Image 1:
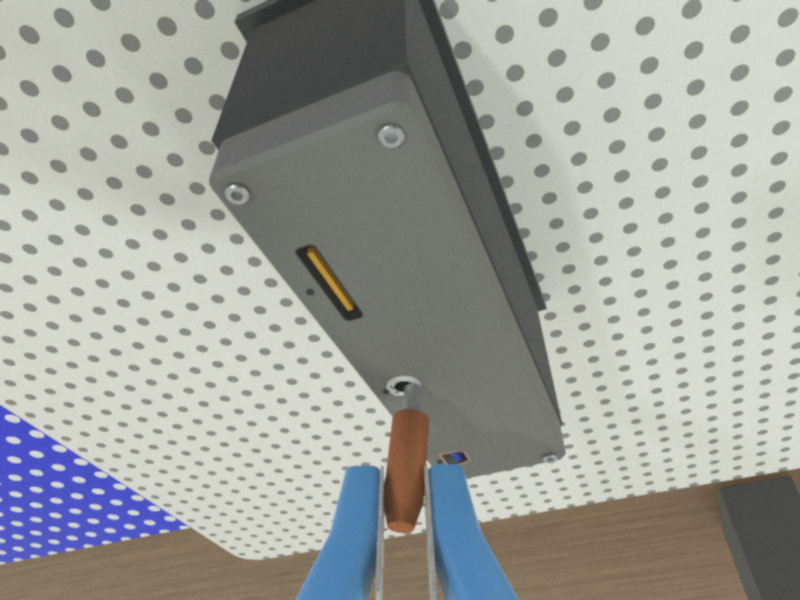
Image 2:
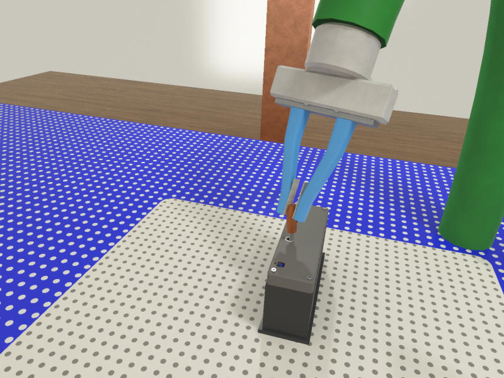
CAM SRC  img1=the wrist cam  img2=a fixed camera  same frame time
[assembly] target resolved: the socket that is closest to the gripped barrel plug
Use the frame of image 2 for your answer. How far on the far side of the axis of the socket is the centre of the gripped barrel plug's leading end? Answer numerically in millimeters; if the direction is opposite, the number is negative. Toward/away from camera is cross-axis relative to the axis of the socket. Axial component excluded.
-1.4
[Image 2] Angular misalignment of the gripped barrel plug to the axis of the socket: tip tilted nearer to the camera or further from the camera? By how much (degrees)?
3° nearer
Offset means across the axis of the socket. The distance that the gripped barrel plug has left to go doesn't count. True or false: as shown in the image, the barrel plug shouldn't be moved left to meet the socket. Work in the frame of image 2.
False
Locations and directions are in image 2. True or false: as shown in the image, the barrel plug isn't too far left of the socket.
True
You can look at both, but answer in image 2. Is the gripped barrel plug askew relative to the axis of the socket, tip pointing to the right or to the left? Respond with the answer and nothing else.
right
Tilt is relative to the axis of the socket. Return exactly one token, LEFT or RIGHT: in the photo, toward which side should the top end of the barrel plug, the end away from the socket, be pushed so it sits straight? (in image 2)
RIGHT
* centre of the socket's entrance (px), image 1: [403, 386]
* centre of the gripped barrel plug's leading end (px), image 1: [413, 387]
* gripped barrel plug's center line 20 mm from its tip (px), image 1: [408, 447]
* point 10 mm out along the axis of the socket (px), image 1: [404, 415]
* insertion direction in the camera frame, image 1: [-0.01, -0.73, 0.69]
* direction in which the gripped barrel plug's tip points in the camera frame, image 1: [0.09, -0.72, 0.68]
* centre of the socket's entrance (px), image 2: [289, 239]
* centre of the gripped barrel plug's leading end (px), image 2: [291, 239]
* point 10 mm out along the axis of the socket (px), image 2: [290, 231]
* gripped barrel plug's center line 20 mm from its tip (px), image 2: [291, 223]
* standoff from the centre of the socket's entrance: 0.3 mm
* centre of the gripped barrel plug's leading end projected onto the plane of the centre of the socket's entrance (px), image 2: [291, 240]
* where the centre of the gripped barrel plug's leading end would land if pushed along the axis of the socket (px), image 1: [413, 386]
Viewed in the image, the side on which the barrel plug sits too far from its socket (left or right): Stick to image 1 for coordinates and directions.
Right
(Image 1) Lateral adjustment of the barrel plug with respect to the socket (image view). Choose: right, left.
Left
